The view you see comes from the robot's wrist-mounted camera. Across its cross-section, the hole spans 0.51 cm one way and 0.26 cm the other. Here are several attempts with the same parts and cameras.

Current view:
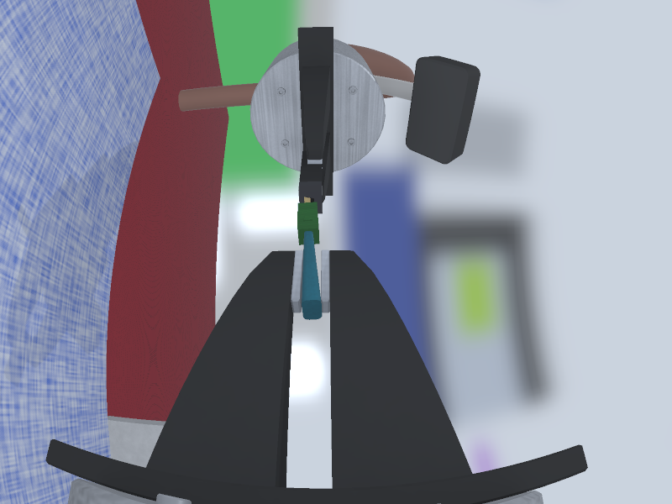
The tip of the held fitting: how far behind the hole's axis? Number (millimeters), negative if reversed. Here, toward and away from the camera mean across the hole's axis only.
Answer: -6.0

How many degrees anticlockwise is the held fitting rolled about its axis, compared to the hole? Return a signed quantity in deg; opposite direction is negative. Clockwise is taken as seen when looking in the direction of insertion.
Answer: 0
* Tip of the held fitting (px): (307, 201)

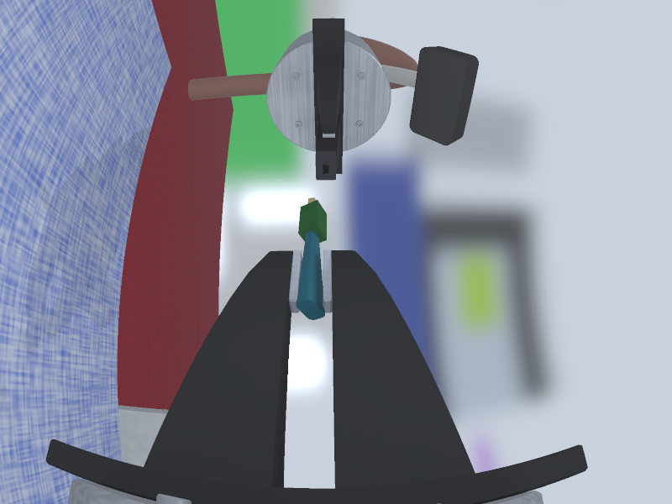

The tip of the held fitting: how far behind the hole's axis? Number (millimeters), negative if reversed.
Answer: -5.1

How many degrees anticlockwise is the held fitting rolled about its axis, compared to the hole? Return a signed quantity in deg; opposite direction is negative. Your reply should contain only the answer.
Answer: 27

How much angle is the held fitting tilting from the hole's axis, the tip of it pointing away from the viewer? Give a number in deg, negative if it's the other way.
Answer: 1
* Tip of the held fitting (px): (313, 201)

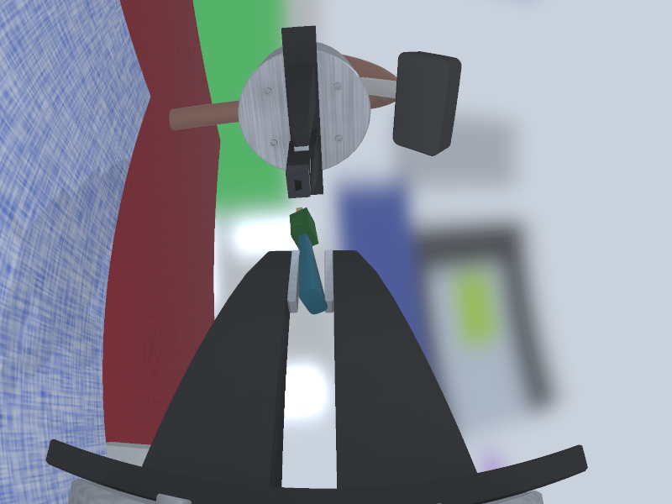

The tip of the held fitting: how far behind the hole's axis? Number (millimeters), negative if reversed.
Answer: 3.6

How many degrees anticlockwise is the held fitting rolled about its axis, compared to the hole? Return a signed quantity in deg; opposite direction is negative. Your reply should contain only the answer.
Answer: 21

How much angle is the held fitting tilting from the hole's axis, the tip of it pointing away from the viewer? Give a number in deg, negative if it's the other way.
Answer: 5
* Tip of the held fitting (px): (301, 211)
